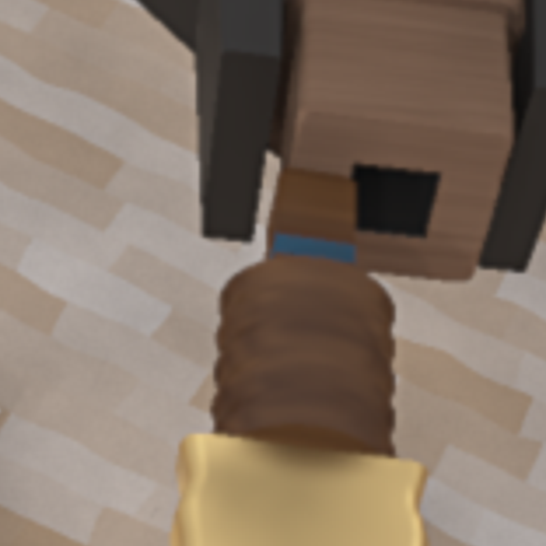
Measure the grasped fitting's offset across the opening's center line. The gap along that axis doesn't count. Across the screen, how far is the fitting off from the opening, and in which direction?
6.2 mm to the left

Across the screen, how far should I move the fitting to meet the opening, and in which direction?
6.2 mm to the right

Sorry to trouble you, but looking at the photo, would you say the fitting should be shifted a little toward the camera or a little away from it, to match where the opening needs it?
away

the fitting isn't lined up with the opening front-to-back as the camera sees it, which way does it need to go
back, away from the camera
